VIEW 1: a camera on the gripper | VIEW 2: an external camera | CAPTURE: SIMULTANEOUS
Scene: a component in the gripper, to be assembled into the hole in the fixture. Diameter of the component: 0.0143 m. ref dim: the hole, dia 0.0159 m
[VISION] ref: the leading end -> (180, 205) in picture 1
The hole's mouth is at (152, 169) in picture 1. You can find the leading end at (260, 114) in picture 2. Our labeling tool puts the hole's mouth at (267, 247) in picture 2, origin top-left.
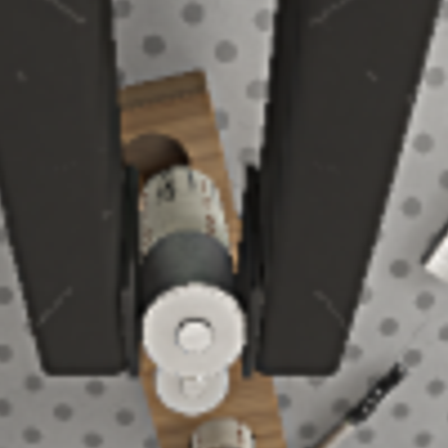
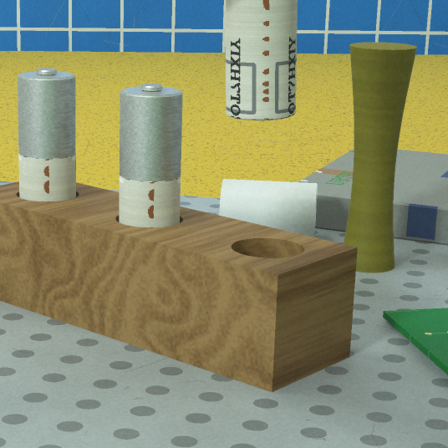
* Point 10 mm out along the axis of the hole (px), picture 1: (151, 184)
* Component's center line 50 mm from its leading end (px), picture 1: (194, 332)
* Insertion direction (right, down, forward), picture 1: [0.00, -0.50, 0.86]
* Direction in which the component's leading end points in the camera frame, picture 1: [-0.04, -0.52, 0.85]
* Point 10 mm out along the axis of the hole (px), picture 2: (269, 202)
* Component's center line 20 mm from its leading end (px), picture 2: (261, 15)
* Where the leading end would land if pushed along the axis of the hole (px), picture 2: (254, 254)
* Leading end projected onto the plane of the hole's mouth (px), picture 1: (180, 158)
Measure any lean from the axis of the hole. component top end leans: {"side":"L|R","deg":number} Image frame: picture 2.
{"side":"L","deg":2}
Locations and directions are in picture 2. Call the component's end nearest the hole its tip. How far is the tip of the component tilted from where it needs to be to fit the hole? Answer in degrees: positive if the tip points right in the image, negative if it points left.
+2°
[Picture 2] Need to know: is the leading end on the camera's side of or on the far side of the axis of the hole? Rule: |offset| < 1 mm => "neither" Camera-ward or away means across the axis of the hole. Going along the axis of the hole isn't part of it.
Camera's side
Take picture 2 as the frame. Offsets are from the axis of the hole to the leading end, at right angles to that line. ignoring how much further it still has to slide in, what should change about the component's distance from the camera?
make it farther
